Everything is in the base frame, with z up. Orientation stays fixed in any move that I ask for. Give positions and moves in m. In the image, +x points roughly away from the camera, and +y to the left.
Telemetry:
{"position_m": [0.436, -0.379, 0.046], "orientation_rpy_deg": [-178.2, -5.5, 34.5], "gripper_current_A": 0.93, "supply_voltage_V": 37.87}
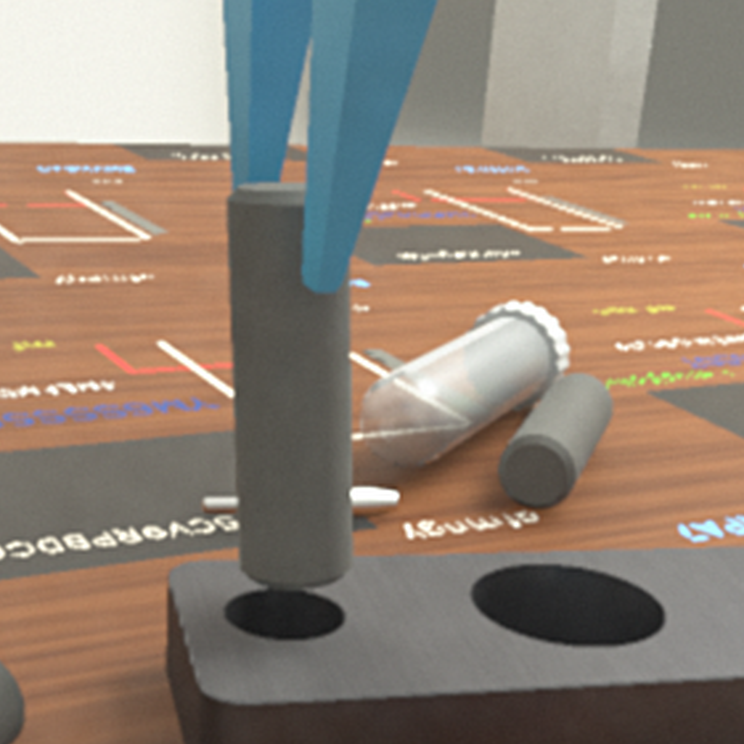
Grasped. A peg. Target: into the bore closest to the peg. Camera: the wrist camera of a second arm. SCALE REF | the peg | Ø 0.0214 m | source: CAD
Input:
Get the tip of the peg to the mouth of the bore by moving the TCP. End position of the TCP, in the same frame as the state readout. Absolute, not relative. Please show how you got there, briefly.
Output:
Now at [0.436, -0.379, 0.046]
Move by [-0.001, 0.002, -0.008]
x: 0.436 - 0.001 = 0.435
y: -0.379 + 0.002 = -0.377
z: 0.046 - 0.008 = 0.038
So: [0.435, -0.377, 0.038]
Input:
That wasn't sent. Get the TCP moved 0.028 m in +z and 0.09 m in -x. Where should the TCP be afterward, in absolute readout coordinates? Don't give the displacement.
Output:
[0.346, -0.379, 0.074]
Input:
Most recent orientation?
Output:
[-178.2, -5.5, 34.5]
